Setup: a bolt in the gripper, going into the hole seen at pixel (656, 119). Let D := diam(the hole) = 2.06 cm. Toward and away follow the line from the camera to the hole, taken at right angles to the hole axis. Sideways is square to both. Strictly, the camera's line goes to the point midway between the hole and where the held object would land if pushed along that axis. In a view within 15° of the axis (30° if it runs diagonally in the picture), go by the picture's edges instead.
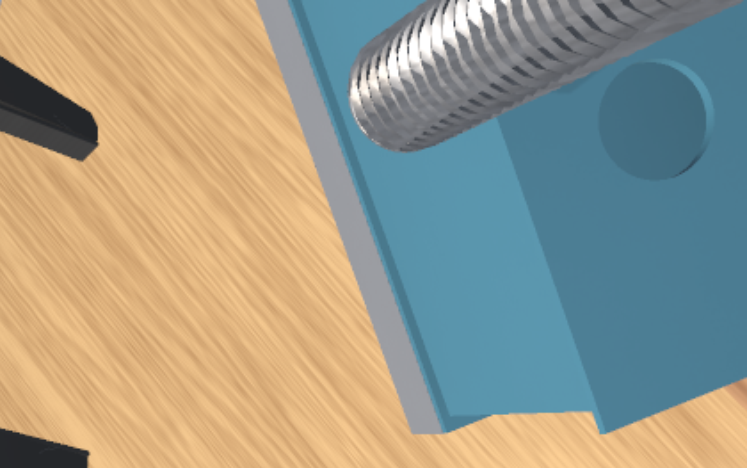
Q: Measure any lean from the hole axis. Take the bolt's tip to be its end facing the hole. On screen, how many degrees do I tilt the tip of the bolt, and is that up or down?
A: 2.7°, down
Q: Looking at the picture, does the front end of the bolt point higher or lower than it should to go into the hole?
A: higher
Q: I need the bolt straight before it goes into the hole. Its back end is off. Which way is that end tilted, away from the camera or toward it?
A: Away from the camera.
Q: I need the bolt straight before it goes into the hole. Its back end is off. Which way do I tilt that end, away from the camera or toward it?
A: Toward the camera.
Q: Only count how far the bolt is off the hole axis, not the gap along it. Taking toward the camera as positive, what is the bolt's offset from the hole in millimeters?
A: 42 mm
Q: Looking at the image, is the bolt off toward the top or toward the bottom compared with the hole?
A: It's off toward the top of the image.
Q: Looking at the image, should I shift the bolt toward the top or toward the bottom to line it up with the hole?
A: Shift it toward the bottom of the image.
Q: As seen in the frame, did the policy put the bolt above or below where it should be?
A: Above
